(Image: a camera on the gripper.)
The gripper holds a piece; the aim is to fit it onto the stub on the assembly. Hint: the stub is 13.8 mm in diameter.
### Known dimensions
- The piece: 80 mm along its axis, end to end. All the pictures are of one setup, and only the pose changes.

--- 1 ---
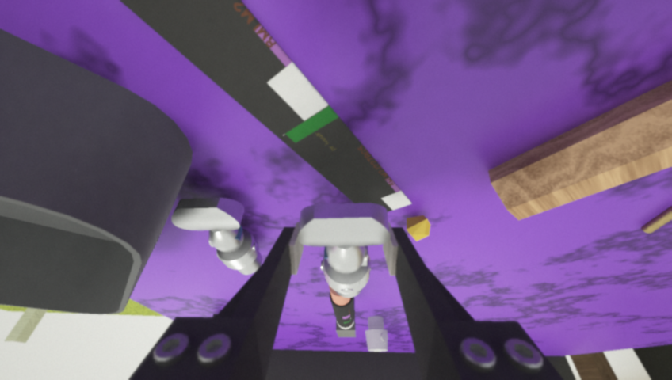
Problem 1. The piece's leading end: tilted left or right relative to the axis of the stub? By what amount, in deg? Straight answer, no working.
0.0°
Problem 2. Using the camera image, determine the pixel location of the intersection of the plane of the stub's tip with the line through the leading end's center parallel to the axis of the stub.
(348,285)

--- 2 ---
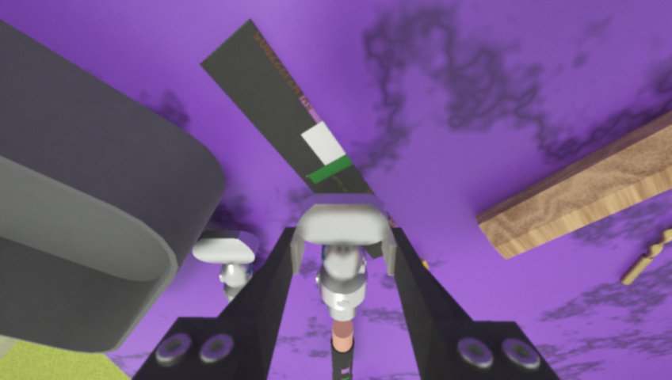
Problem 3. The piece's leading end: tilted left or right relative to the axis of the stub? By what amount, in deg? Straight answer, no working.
0.0°
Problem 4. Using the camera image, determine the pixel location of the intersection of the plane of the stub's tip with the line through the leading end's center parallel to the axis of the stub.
(342,326)

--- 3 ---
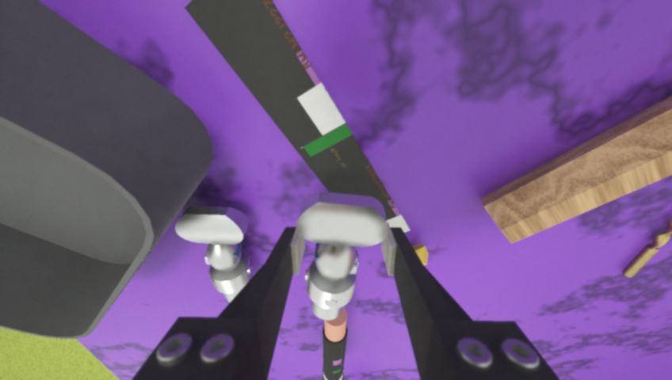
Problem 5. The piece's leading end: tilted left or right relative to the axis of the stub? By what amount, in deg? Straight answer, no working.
left, 5.1°
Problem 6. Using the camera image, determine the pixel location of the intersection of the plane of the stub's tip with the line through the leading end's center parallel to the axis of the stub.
(327,313)

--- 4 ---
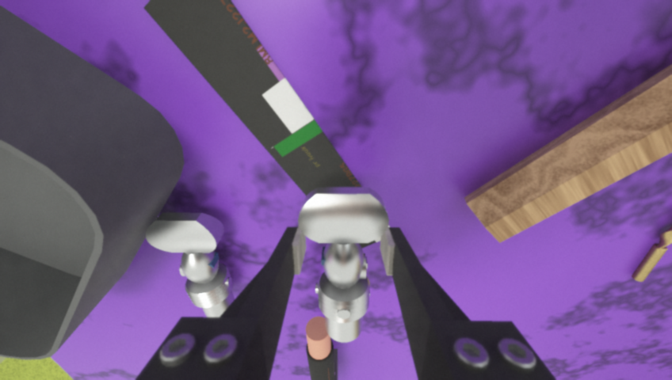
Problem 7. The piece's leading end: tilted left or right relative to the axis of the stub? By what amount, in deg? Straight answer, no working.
left, 0.4°
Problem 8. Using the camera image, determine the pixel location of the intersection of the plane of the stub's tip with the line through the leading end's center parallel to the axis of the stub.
(343,333)
